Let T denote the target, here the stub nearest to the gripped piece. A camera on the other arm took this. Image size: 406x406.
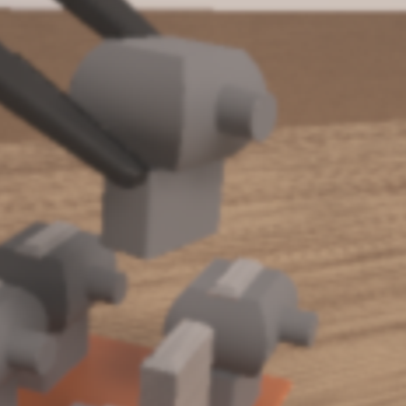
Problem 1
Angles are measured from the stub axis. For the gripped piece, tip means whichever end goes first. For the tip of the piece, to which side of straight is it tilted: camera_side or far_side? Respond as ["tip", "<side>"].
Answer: ["tip", "camera_side"]
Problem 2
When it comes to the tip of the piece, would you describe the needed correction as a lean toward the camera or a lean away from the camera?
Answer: Away
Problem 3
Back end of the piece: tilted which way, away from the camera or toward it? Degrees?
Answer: Away from the camera, 3°
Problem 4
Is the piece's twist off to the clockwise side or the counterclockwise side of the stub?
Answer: clockwise
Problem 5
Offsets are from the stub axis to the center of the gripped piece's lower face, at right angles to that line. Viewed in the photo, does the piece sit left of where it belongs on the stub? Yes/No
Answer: Yes
